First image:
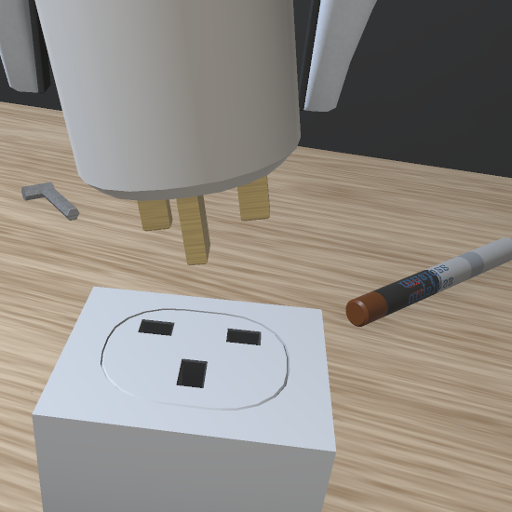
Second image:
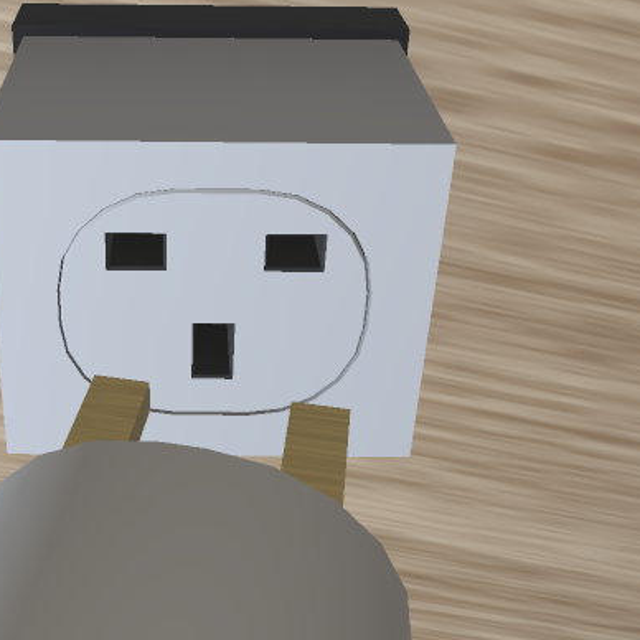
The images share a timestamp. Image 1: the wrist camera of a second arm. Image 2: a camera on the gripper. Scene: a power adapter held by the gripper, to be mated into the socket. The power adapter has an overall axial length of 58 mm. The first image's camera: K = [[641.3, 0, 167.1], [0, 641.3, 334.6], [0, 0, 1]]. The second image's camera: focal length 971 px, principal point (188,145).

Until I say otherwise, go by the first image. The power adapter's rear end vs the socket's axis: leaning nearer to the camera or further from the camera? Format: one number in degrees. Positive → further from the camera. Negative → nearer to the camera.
1
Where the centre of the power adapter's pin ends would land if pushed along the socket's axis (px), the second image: (212,311)
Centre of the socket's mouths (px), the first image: (195,354)
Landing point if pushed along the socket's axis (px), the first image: (194,355)
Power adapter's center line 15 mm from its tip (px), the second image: (193,574)
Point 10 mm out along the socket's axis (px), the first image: (198,318)
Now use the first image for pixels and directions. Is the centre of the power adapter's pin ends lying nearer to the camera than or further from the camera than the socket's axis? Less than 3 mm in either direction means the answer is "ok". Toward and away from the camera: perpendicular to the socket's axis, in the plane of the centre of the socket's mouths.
ok
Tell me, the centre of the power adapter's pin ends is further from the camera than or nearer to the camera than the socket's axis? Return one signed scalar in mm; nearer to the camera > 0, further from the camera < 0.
0.4
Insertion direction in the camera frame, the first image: [-0.03, 0.83, 0.56]
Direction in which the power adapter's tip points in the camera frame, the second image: [0.20, -0.43, 0.88]
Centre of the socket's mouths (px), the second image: (214,309)
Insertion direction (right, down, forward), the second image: [0.00, -0.44, 0.90]
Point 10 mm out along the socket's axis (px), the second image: (216,353)
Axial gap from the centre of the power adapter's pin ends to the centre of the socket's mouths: 29.9 mm
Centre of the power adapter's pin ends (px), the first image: (202,240)
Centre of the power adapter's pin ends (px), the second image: (218,467)
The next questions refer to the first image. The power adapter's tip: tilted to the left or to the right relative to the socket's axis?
Right
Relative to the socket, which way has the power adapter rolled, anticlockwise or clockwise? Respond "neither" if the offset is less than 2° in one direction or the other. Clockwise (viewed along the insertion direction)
neither
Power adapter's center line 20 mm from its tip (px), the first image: (188,147)
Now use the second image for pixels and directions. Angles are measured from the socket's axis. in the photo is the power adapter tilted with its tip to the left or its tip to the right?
right
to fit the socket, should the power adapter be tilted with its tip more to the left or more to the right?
left
